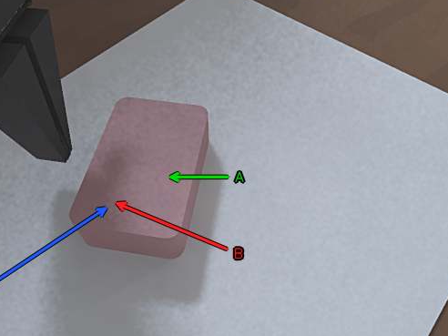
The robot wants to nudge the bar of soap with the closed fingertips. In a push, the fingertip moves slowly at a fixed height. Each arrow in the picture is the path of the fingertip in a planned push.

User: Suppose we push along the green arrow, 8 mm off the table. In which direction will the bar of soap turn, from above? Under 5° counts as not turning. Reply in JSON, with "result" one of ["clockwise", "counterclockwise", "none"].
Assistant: {"result": "none"}
